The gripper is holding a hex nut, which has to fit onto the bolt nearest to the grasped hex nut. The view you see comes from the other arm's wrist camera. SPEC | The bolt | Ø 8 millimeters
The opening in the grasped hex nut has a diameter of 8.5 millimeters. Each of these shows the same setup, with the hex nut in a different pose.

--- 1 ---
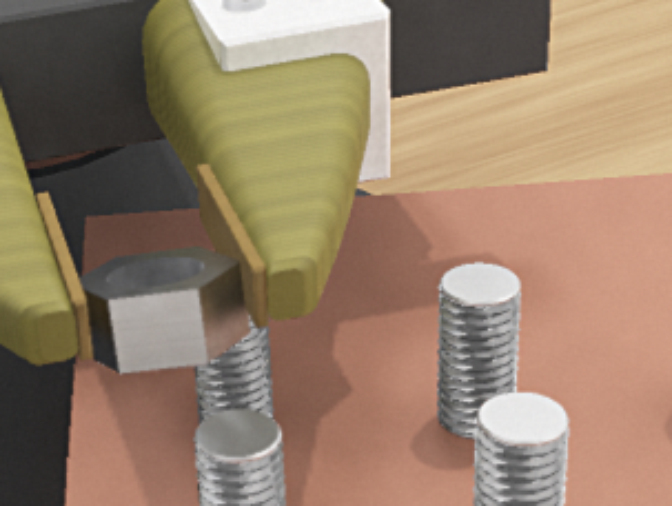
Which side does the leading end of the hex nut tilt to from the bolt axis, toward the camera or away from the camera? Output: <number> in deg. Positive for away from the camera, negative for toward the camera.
-14.0
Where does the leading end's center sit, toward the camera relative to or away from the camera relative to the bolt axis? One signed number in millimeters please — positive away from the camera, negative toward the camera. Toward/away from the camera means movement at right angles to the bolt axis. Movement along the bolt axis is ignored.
+1.0
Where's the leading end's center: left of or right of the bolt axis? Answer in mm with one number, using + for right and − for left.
-5.7
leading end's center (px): [165, 346]
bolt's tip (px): [237, 432]
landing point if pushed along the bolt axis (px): [173, 430]
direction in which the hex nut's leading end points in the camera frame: [0.16, 0.94, 0.31]
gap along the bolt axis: 9.1 mm

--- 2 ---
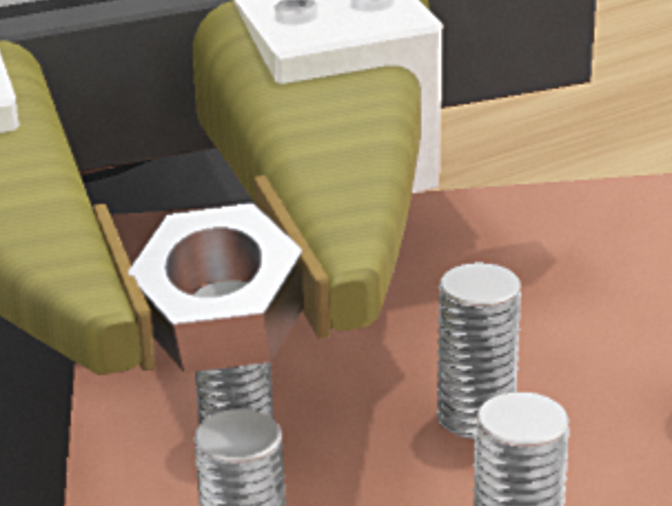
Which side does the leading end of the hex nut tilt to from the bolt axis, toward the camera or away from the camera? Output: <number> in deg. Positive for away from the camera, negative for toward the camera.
+15.5
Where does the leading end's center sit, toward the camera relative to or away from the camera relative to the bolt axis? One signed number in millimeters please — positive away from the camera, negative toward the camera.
+4.4
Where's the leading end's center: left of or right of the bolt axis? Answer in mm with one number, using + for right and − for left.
-0.6
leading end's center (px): [223, 314]
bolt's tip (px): [237, 432]
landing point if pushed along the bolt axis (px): [229, 404]
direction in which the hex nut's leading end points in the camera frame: [0.21, 0.66, 0.73]
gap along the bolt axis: 9.7 mm

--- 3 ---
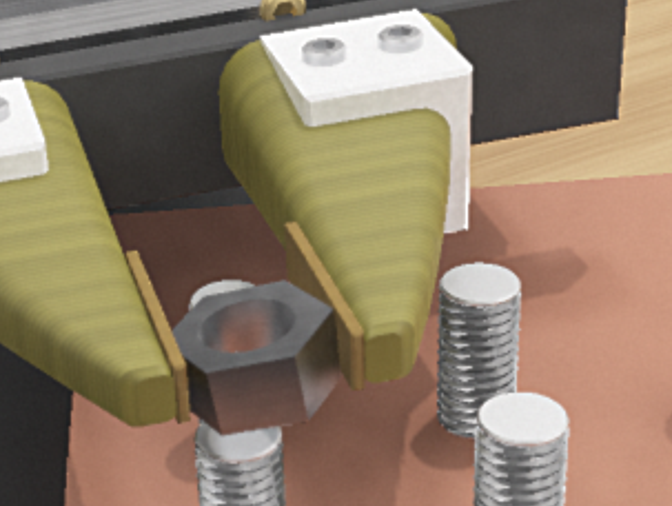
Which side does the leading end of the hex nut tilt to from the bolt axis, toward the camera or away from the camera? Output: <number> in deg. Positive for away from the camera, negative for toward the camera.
-1.7
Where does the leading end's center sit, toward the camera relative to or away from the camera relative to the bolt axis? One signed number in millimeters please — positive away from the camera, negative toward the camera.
+0.5
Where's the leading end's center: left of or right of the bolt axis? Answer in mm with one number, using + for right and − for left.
+2.3
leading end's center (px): [261, 390]
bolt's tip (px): [237, 432]
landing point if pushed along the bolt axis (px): [263, 428]
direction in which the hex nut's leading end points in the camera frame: [0.26, 0.84, 0.48]
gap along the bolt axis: 4.1 mm

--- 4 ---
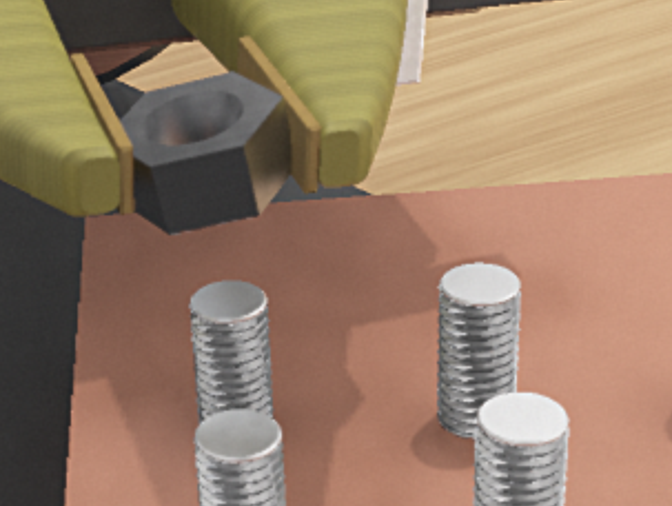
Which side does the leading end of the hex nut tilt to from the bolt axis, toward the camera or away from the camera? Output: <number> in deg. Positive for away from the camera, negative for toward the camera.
+2.8
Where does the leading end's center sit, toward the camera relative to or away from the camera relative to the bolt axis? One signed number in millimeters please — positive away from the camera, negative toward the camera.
+3.1
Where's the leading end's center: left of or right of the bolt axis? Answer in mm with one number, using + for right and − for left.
-1.0
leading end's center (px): [210, 187]
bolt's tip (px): [237, 432]
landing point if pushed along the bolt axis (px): [225, 413]
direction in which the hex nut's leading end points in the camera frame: [0.27, 0.79, 0.55]
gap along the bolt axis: 23.1 mm

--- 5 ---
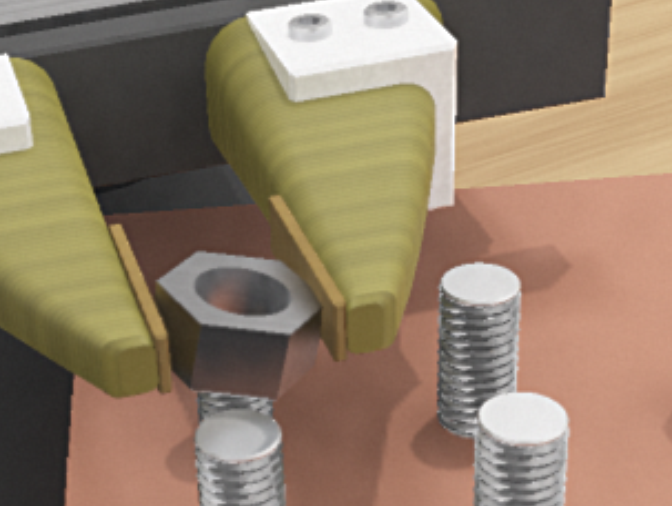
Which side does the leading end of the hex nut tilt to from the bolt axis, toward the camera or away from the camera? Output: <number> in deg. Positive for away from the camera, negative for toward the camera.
-2.3
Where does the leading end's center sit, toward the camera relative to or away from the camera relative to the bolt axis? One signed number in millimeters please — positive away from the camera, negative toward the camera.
+1.8
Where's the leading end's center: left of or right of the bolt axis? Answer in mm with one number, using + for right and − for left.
-0.3
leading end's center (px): [229, 358]
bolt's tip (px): [237, 432]
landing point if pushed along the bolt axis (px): [233, 421]
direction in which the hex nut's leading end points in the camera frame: [-0.10, 0.85, 0.51]
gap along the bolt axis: 6.8 mm

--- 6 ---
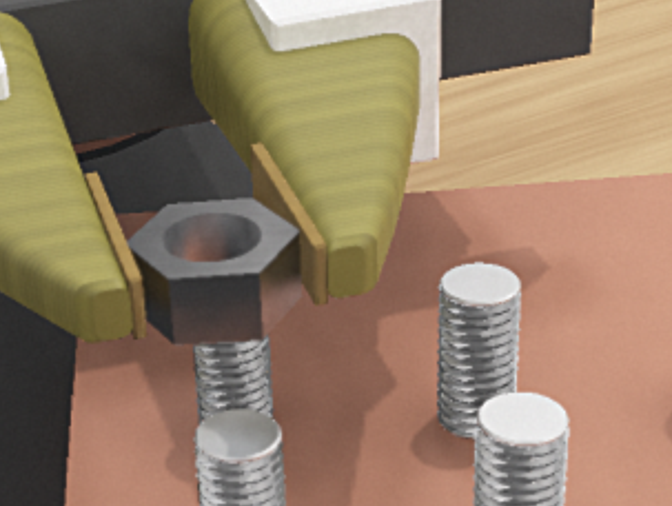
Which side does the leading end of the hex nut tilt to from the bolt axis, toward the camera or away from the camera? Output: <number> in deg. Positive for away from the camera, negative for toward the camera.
0.0
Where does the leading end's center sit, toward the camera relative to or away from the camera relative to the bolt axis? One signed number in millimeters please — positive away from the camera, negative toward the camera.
+3.1
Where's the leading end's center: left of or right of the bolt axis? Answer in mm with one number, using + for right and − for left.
-1.1
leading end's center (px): [216, 305]
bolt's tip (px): [237, 432]
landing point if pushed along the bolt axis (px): [223, 413]
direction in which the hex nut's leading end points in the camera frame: [0.12, 0.84, 0.53]
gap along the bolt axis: 11.6 mm

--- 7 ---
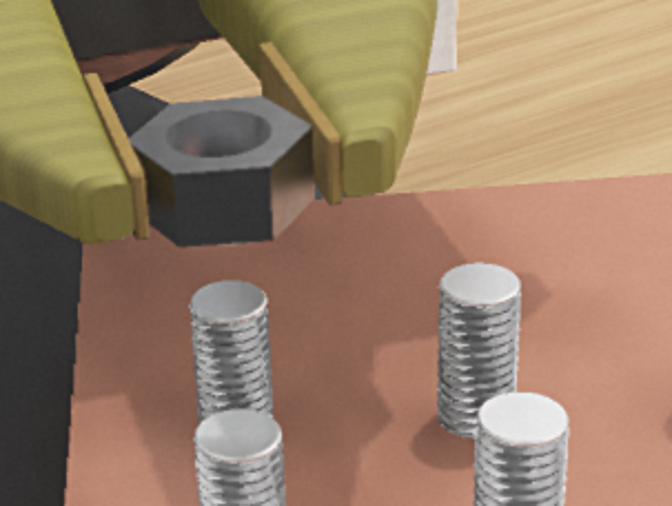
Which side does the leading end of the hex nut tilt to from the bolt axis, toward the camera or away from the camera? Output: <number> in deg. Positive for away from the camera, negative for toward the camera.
0.0
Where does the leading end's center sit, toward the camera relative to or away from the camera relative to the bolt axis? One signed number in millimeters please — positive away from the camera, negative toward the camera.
0.0
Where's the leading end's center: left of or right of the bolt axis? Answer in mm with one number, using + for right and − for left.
0.0
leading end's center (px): [223, 208]
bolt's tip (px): [237, 432]
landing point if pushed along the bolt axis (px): [237, 432]
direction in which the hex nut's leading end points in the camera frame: [0.12, 0.84, 0.53]
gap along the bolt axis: 22.7 mm

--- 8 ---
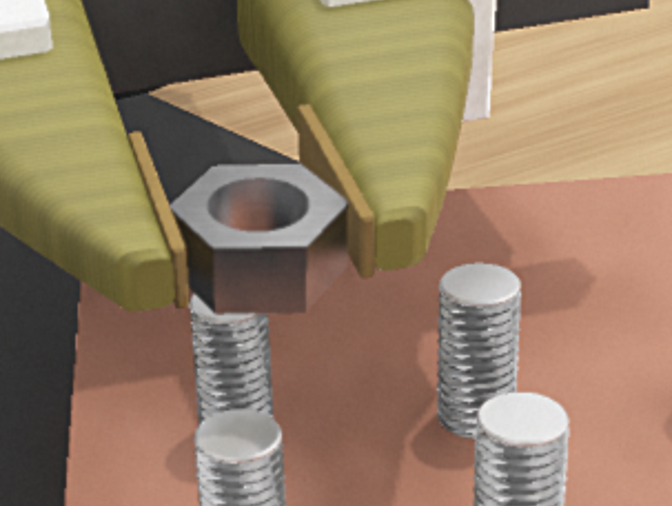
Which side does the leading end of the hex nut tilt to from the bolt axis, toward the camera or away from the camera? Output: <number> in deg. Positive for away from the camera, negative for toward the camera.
+3.5
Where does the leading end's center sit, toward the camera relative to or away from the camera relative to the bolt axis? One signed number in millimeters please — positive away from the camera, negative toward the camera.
+2.4
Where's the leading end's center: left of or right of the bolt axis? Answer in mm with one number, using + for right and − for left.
+2.6
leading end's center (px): [258, 272]
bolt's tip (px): [237, 432]
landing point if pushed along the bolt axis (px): [265, 415]
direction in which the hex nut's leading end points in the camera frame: [0.08, 0.80, 0.59]
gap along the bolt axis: 15.0 mm
